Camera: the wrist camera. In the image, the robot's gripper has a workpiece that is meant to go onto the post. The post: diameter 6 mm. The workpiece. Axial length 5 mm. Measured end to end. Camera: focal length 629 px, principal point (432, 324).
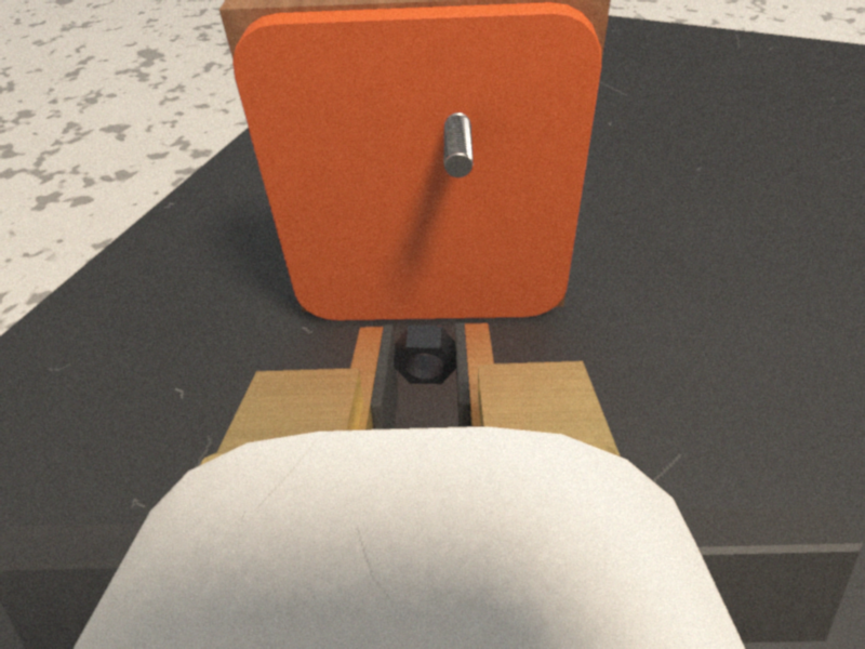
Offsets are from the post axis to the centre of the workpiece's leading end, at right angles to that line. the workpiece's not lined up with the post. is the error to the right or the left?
to the left

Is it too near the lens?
No

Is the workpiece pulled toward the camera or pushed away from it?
pushed
